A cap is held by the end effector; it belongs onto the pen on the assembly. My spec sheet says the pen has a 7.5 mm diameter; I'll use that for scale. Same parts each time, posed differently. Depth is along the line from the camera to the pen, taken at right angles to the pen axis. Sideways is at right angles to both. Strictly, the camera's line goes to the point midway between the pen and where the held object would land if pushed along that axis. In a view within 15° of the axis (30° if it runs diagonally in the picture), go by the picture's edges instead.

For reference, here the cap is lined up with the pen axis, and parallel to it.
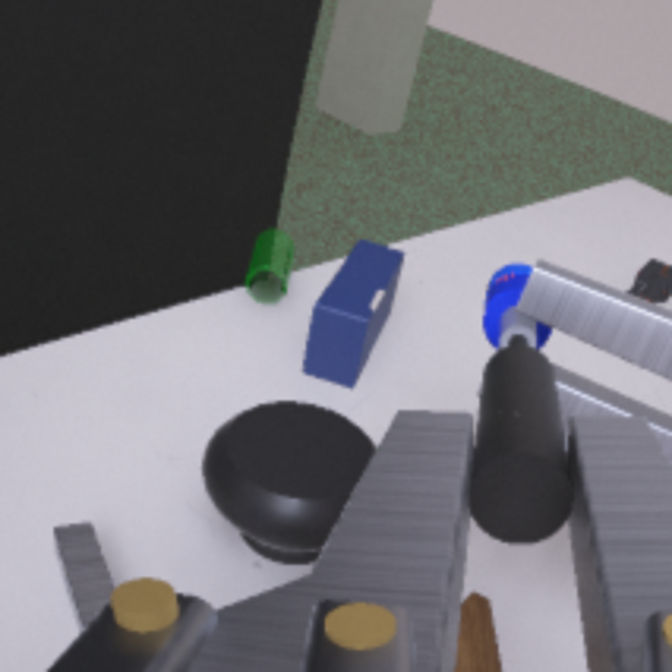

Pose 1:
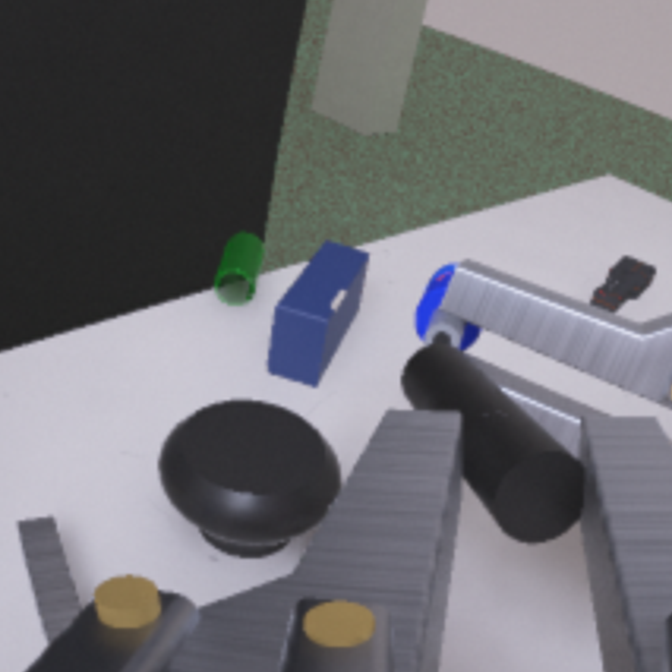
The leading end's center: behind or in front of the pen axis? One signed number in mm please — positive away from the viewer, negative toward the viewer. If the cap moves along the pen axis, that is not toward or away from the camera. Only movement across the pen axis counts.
-1.9
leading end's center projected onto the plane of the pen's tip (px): (445, 348)

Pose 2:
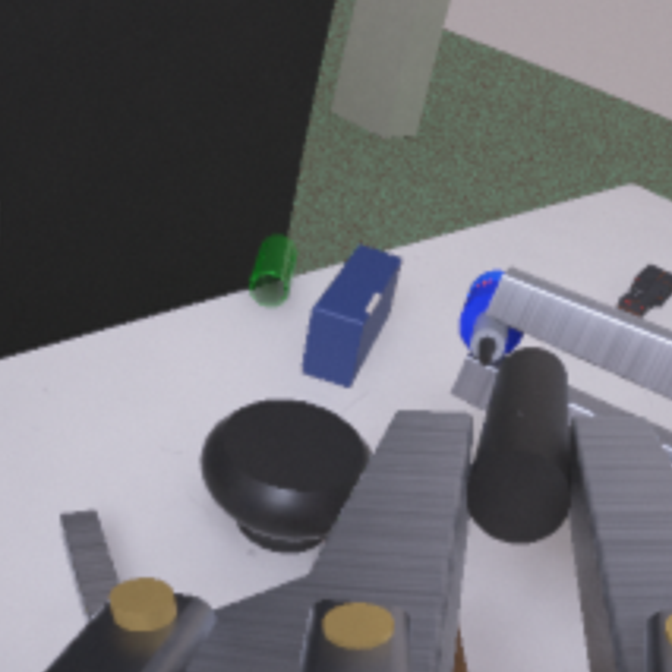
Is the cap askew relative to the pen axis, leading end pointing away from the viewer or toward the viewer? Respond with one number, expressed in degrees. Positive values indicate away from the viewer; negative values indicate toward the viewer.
0
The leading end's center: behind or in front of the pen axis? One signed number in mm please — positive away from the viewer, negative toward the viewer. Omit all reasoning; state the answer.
-3.8
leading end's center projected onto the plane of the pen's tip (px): (532, 345)

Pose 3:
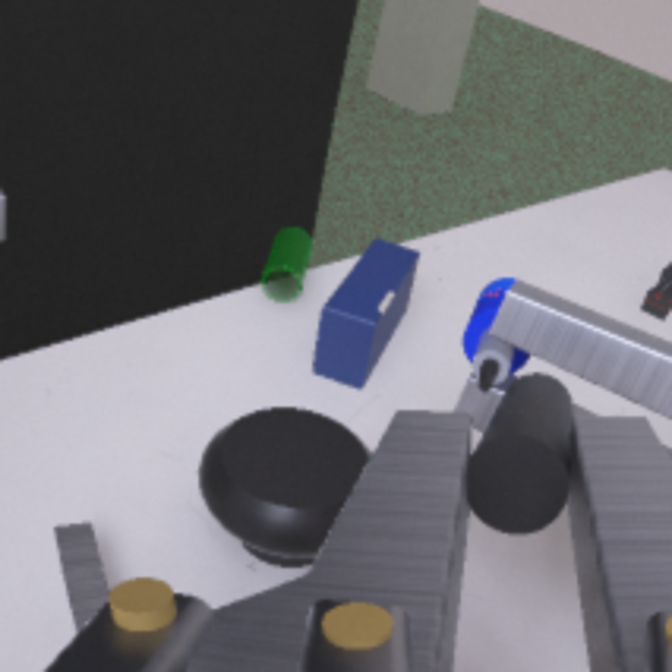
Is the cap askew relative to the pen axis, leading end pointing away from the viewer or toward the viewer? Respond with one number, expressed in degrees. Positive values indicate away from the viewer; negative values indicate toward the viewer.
10
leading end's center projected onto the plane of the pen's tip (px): (539, 388)

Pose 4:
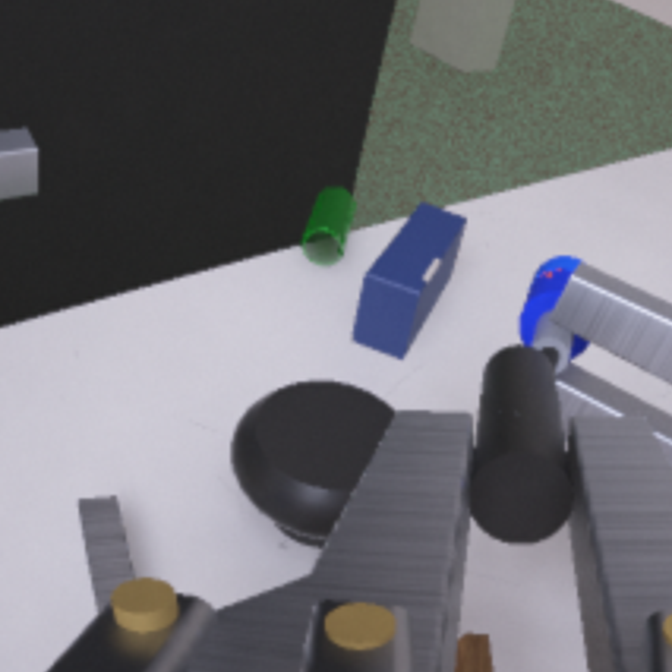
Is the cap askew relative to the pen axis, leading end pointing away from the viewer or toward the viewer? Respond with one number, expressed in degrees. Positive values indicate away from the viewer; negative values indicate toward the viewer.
6
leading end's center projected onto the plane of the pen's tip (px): (519, 376)

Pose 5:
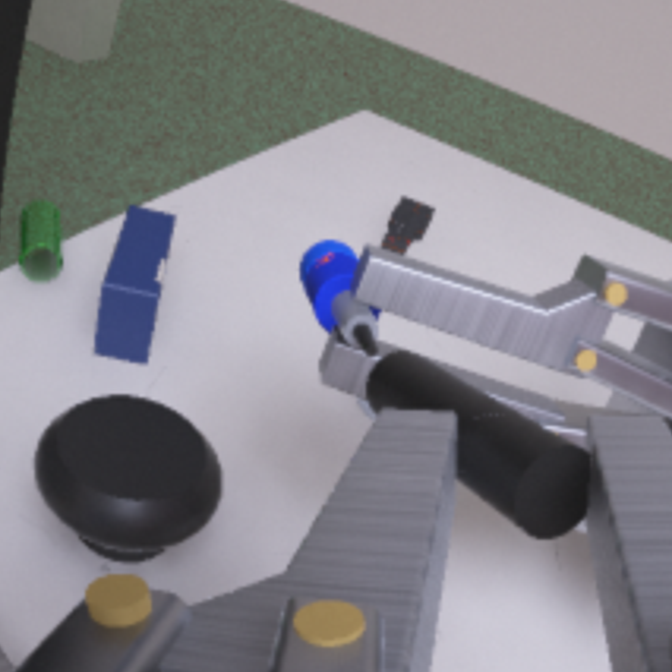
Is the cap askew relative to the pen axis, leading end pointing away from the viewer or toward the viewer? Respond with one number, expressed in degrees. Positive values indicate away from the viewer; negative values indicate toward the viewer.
0
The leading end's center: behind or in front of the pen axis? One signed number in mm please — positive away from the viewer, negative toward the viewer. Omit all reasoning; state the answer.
-2.3
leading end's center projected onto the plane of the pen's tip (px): (372, 337)
